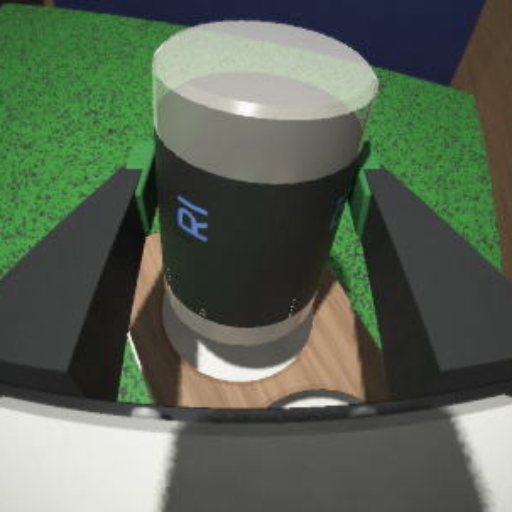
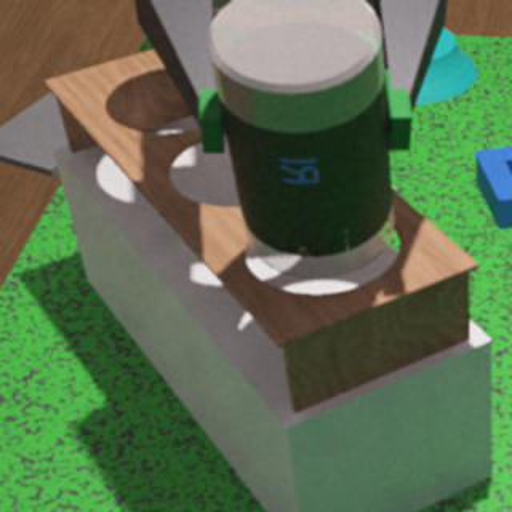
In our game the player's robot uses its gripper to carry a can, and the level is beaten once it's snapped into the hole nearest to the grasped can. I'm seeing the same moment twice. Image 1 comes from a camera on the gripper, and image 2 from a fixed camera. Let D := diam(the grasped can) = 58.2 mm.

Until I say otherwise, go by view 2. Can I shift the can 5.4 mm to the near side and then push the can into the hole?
No. That move goes the wrong way. Swing the can's back end 11 degrees to the far side, pivoting on its leading end. Move the can 5.4 mm to the far side. Then push it straight in.
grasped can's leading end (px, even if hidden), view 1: (240, 282)
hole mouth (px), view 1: (238, 307)
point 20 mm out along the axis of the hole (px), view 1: (241, 286)
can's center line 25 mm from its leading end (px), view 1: (245, 238)
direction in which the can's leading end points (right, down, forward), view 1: [-0.11, 0.80, 0.59]
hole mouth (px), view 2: (322, 244)
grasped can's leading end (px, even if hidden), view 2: (320, 227)
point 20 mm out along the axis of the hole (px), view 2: (317, 202)
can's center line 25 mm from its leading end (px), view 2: (314, 180)
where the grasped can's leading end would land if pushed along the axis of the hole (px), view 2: (323, 252)
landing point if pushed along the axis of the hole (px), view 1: (238, 295)
